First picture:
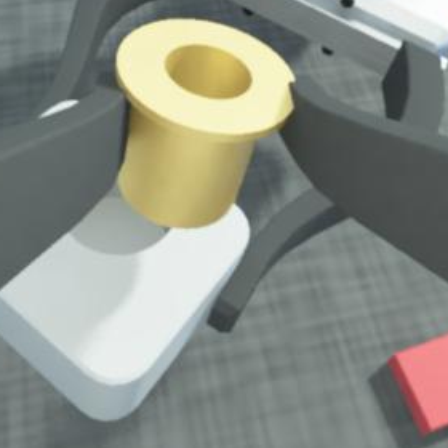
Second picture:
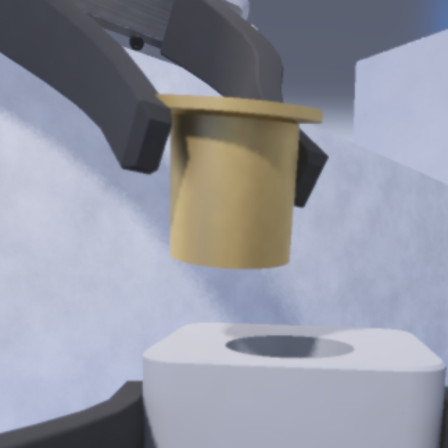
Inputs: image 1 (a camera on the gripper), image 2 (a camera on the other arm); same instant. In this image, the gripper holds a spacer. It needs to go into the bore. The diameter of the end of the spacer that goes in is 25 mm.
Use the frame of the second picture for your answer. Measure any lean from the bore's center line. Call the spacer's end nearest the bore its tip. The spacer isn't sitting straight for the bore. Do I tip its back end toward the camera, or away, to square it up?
Away
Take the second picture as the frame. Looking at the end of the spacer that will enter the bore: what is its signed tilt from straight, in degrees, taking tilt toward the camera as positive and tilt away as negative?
-9°
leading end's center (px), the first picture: (177, 181)
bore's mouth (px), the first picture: (118, 199)
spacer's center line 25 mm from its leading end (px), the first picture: (203, 88)
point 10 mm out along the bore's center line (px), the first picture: (122, 174)
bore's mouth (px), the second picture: (289, 345)
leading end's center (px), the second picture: (230, 256)
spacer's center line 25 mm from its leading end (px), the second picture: (235, 128)
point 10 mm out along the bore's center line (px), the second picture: (291, 299)
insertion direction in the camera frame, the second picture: [-0.03, 0.98, 0.20]
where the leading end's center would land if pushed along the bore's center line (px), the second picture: (229, 344)
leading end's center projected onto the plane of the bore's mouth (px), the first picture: (166, 229)
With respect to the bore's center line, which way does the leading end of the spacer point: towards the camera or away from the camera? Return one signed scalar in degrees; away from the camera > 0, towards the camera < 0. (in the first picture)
-9
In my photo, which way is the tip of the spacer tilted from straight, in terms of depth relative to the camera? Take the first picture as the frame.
Toward the camera
